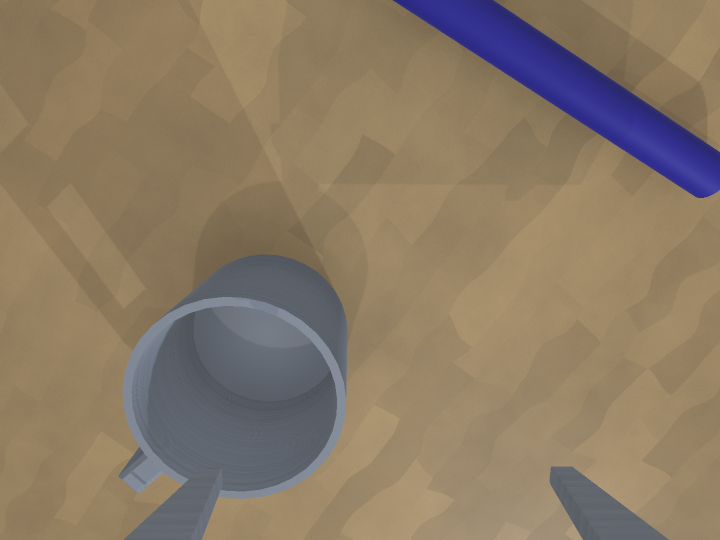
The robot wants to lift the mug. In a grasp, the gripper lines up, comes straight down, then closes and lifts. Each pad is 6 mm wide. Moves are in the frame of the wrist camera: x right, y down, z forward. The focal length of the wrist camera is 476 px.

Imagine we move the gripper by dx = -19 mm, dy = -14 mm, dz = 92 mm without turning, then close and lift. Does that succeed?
Yes.

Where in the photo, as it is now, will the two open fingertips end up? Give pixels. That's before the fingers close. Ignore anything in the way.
(237, 359) and (430, 358)

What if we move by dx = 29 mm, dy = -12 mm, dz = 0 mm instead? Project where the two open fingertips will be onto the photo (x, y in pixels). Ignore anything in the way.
(330, 431) and (656, 429)

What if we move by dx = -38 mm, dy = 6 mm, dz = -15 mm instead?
(45, 526) and (420, 523)

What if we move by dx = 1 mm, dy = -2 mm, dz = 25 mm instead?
(246, 437) and (521, 435)

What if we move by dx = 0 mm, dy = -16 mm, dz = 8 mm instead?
(229, 410) and (539, 408)
